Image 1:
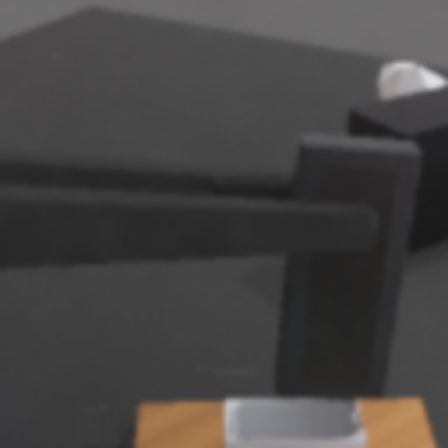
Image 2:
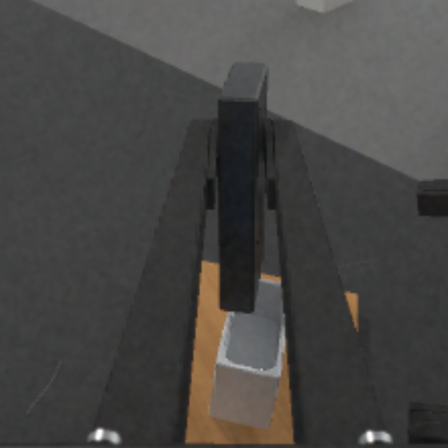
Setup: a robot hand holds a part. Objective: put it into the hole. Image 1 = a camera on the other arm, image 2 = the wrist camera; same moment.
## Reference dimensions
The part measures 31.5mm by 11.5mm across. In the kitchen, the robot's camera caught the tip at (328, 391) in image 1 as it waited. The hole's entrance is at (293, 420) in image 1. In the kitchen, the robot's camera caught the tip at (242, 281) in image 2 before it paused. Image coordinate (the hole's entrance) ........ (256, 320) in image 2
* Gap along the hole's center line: 5 mm
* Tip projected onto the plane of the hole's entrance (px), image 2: (240, 292)
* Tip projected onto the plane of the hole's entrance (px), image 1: (327, 404)
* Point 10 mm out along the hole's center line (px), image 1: (294, 392)
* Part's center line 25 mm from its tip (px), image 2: (243, 217)
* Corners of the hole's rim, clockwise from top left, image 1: (230, 403), (351, 401), (358, 436), (231, 439)

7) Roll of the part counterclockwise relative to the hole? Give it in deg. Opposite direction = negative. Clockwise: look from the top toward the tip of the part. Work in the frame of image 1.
+1

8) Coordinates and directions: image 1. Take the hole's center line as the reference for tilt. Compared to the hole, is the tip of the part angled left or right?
Left.

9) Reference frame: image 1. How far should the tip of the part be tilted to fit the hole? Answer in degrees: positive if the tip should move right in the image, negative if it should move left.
+3°
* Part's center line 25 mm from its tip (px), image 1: (337, 313)
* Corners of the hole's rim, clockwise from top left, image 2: (241, 277), (286, 286), (274, 371), (222, 359)
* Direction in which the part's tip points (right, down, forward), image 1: [-0.11, 0.89, 0.44]

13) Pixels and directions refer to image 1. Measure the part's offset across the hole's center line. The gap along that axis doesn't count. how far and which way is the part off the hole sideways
10 mm right

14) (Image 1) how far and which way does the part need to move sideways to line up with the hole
10 mm left

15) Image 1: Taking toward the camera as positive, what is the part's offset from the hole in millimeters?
-8 mm

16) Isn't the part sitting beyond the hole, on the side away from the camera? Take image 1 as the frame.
Yes

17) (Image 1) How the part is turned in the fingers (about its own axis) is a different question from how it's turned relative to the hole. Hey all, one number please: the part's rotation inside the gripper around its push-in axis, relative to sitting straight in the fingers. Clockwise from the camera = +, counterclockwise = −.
8°

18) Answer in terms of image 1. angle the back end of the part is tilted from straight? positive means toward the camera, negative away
-8°
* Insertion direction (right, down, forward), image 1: [-0.06, 0.83, 0.56]

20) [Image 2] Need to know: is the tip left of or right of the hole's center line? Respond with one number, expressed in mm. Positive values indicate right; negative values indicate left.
-7

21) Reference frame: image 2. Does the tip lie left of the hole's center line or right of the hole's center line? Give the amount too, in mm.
7 mm left
